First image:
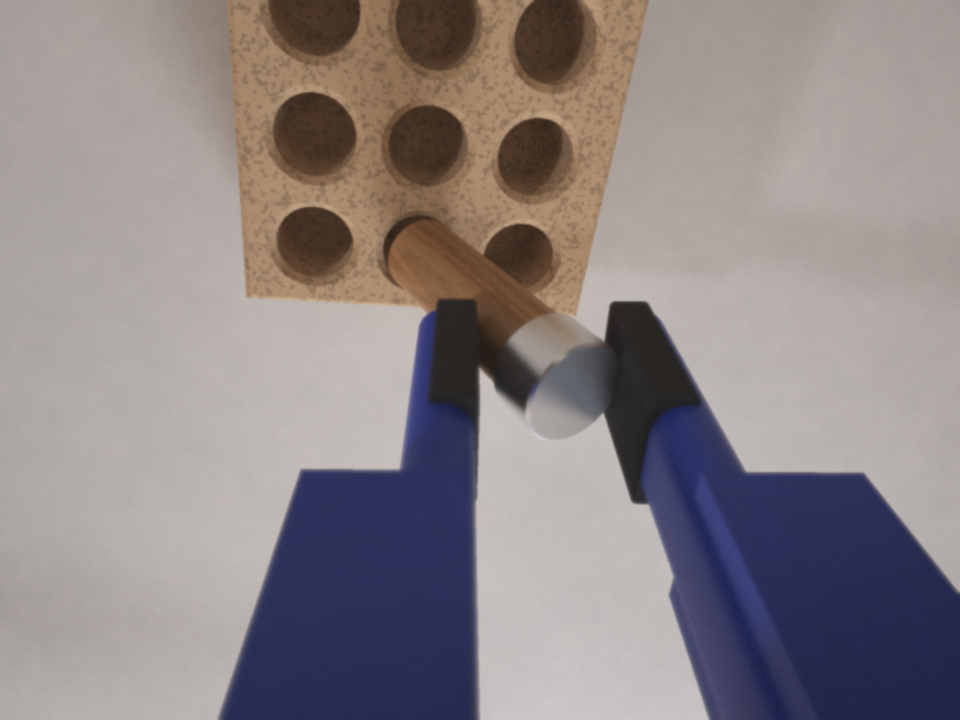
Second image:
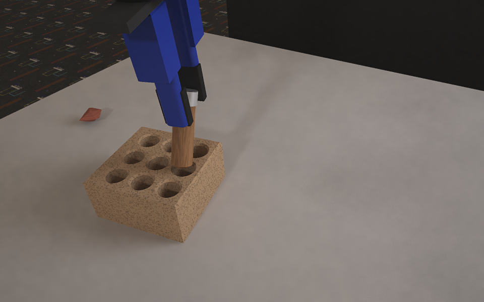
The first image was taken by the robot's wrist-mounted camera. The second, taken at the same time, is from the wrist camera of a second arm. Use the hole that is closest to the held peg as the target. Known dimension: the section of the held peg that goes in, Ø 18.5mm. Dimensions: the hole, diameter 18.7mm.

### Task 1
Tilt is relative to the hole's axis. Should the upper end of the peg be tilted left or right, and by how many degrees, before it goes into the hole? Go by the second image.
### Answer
Left, 13 degrees
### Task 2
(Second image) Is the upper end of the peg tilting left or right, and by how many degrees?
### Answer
Right, 13 degrees
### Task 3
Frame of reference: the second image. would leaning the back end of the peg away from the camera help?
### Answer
no
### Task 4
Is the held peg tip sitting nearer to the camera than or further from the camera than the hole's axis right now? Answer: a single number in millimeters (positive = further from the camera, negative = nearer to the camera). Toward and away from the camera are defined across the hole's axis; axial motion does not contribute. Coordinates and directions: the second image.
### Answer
0.5
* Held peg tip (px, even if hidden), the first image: (419, 252)
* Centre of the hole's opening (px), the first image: (420, 253)
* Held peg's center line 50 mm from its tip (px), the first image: (529, 351)
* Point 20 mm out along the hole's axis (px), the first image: (424, 286)
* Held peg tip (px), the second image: (181, 165)
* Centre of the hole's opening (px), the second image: (183, 168)
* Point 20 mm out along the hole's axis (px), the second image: (180, 150)
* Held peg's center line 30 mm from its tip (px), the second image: (183, 131)
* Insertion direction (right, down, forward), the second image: [0.05, 0.78, 0.62]
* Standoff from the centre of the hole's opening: 2.9 mm
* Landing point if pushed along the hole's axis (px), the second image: (182, 167)
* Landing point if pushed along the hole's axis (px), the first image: (419, 248)
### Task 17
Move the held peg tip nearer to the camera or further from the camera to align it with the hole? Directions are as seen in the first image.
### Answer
Further
